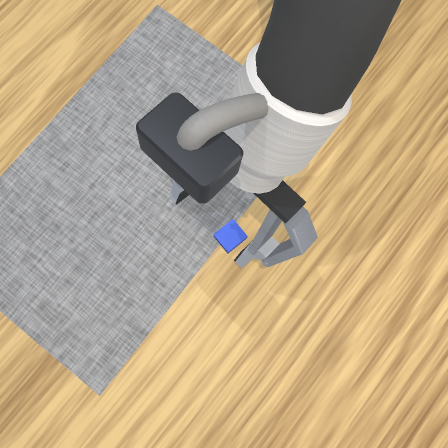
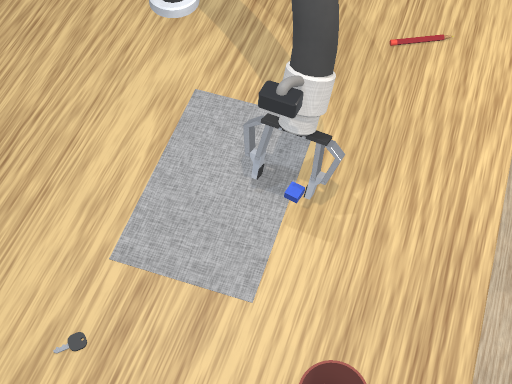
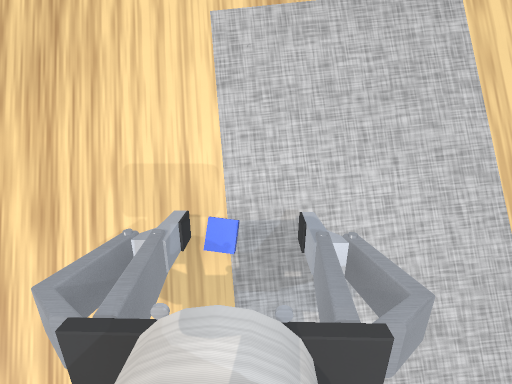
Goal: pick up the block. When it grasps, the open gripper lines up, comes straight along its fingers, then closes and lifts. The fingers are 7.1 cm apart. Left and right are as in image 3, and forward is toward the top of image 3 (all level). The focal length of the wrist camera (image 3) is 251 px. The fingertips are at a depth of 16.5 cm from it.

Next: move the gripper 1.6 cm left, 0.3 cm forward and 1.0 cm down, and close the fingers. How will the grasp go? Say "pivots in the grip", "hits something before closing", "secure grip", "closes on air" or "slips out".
secure grip
